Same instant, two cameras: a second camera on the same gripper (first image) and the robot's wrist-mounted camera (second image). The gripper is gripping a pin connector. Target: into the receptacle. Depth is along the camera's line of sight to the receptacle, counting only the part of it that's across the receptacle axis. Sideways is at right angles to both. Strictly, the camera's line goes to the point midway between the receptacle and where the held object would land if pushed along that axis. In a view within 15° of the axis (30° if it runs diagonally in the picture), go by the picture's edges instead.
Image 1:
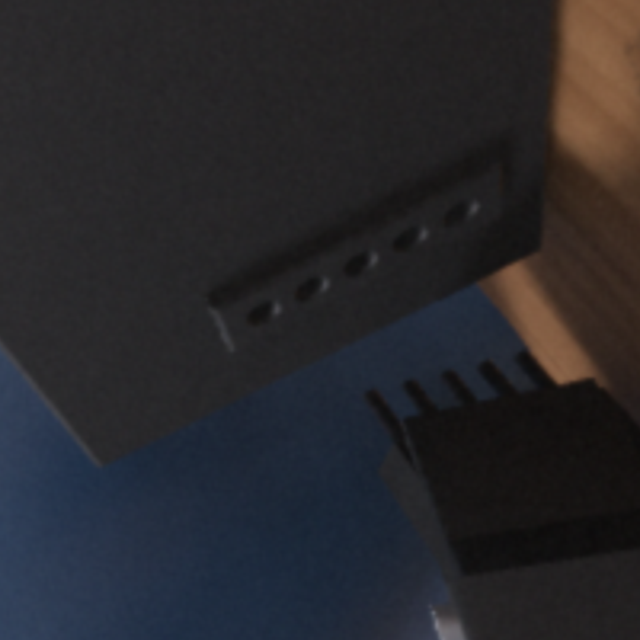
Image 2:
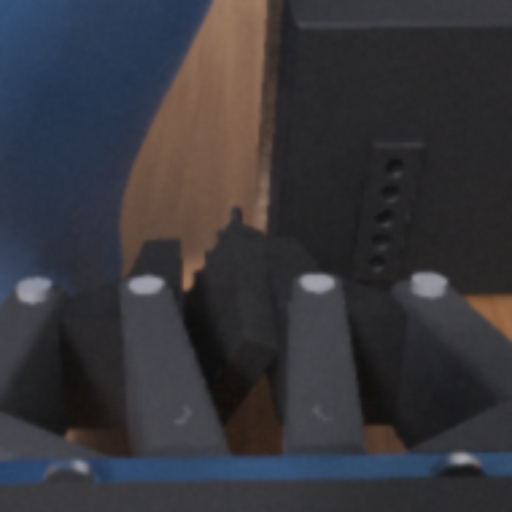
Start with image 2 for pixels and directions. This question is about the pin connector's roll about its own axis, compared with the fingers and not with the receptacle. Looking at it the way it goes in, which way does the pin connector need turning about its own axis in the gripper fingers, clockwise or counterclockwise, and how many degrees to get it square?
25° counterclockwise
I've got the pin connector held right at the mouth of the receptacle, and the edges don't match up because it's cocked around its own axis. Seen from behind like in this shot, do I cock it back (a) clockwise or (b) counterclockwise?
b
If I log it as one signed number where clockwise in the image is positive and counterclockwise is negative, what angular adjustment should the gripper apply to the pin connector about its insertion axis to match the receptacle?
-25°
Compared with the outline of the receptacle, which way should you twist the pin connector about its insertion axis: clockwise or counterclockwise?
Twist it counterclockwise.
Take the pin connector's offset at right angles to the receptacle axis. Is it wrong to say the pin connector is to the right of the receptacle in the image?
Yes
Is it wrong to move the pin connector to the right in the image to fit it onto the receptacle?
No
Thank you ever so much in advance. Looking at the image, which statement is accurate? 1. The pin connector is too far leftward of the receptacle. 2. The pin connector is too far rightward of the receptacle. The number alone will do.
1
